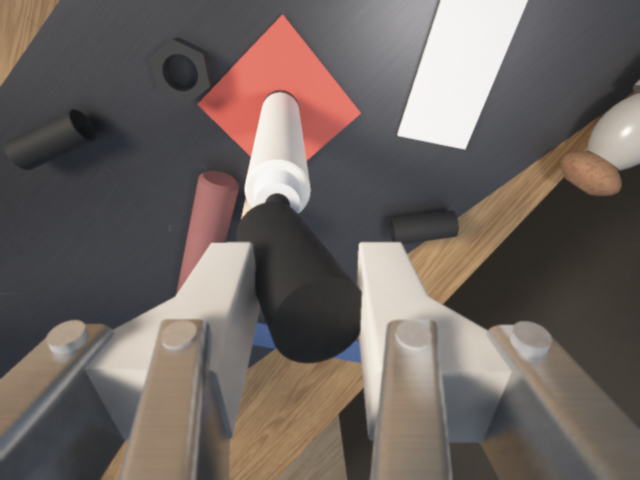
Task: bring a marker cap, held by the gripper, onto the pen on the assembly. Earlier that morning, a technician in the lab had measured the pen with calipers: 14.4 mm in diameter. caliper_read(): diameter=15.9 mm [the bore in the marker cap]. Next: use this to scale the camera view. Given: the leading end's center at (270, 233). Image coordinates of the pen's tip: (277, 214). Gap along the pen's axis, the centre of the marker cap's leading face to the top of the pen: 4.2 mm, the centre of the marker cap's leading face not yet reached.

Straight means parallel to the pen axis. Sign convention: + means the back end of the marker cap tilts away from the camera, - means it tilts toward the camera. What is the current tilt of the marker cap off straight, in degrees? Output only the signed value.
-8
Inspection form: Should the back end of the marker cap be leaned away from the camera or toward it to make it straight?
The back end should be leaned 8° away from the camera.
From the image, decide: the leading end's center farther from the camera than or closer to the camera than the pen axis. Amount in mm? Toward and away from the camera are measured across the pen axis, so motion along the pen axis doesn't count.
3.6 mm farther
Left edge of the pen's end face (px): (269, 213)
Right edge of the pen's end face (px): (285, 214)
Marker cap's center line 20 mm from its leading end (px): (290, 268)
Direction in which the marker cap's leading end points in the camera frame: [-0.33, -0.40, 0.86]
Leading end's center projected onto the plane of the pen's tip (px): (270, 225)
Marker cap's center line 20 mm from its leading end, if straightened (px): (267, 279)
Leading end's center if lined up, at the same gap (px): (276, 221)
